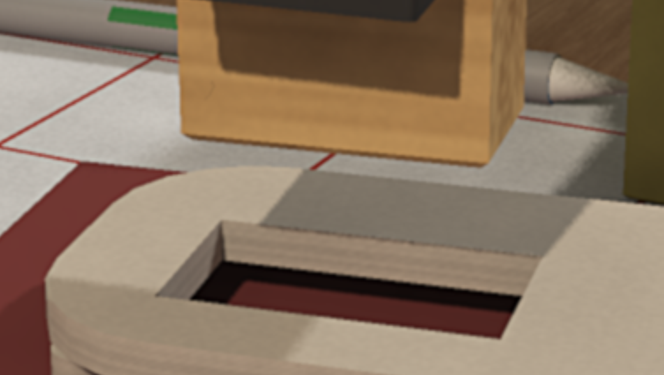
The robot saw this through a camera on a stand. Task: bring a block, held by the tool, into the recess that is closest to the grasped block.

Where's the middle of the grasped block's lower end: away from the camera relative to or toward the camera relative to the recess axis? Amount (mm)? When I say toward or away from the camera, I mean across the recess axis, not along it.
0 mm

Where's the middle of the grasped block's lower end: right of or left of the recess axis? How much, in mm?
0 mm
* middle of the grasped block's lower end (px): (354, 128)
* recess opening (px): (352, 275)
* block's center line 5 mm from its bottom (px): (354, 74)
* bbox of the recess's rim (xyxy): [154, 219, 543, 339]
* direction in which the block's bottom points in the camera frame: [0.02, 0.94, 0.34]
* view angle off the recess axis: 66.1°
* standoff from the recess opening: 14 mm
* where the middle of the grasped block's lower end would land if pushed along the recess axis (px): (353, 276)
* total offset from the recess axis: 0 mm
